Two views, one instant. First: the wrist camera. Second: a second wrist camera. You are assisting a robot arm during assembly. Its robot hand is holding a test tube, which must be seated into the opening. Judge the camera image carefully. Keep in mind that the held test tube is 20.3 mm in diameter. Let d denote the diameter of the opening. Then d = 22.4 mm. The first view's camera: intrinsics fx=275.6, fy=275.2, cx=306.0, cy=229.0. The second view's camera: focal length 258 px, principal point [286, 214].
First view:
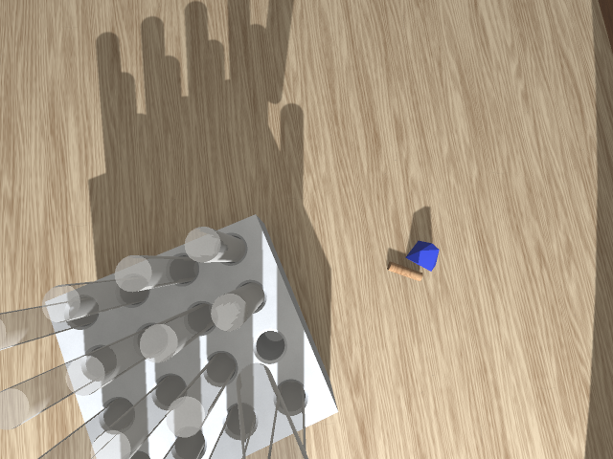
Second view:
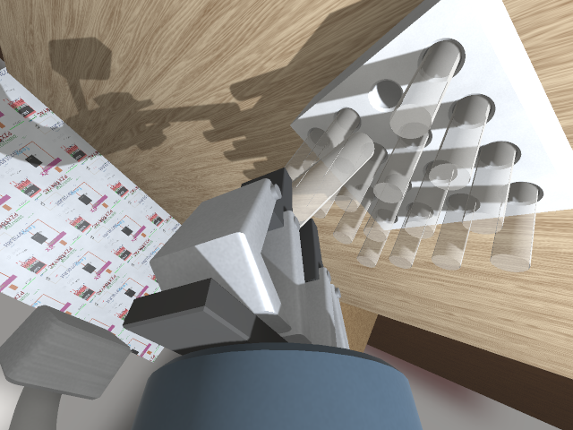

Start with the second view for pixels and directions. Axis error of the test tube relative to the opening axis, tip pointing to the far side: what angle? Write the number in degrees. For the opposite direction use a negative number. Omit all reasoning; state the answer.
11

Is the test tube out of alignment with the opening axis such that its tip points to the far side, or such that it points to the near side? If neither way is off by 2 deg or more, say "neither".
far side

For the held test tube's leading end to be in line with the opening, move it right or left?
left

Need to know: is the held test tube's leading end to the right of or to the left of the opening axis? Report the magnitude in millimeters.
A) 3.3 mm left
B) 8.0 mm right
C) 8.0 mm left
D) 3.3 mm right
D
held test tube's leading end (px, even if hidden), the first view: [254, 381]
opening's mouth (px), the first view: [270, 346]
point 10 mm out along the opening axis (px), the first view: [268, 350]
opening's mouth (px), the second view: [385, 96]
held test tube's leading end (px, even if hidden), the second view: [360, 146]
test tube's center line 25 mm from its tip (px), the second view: [342, 162]
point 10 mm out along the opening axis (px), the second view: [381, 103]
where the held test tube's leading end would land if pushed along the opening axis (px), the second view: [388, 99]
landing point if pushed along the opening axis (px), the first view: [266, 349]

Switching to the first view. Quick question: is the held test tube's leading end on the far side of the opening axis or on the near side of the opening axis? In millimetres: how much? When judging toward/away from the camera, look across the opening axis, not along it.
2.8 mm to the far side
